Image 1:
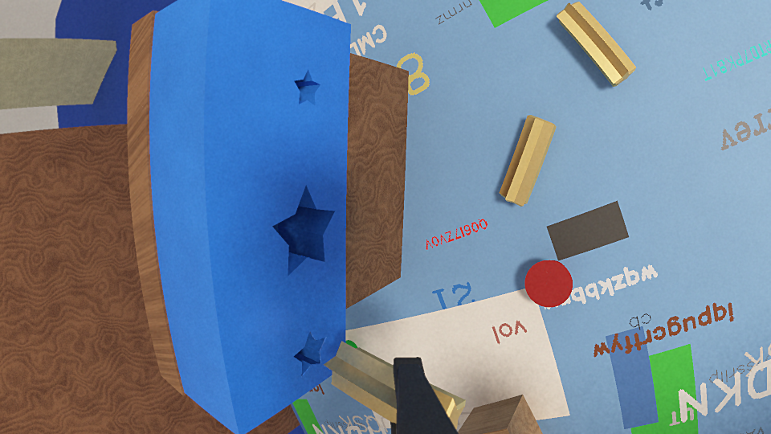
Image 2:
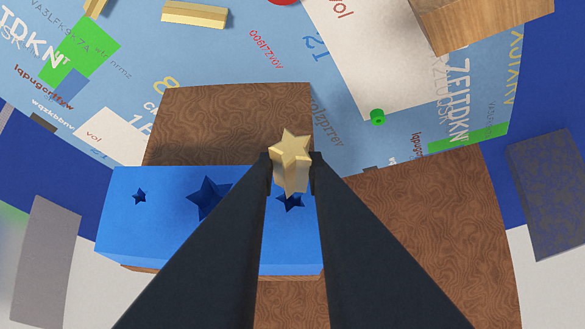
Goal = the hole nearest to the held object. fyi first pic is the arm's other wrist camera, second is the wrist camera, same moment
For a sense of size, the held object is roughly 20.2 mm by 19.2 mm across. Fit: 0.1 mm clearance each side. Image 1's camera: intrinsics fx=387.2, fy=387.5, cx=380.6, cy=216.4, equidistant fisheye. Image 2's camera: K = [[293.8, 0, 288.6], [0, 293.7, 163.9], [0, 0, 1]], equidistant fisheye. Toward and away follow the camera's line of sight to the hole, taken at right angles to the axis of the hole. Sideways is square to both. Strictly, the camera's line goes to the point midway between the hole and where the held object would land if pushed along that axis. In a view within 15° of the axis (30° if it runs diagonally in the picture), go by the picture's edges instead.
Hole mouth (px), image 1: (310, 353)
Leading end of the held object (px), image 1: (340, 361)
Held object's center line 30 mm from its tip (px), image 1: (394, 392)
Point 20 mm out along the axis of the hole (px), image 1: (347, 369)
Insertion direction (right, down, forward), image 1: [-0.84, -0.14, 0.52]
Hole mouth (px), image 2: (291, 197)
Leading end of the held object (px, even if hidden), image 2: (291, 183)
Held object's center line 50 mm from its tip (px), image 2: (292, 152)
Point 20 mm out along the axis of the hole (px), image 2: (291, 183)
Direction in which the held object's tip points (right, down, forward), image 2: [0.01, 0.35, 0.94]
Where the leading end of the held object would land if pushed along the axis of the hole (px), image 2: (291, 193)
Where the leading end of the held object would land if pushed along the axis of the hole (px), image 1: (315, 350)
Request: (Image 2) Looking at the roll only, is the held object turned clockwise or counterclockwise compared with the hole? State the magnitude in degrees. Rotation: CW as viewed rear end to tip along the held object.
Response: 0.0°
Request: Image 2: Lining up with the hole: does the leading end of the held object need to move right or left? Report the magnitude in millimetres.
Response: Left, 0.1 mm
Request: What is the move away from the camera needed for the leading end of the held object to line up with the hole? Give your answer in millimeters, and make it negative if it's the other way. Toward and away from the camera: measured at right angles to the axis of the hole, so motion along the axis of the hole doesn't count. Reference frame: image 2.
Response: -3.3
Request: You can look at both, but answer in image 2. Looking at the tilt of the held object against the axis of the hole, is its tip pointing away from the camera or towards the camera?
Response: Away
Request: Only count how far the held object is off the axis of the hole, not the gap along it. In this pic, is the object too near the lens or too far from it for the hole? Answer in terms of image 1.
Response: Too far
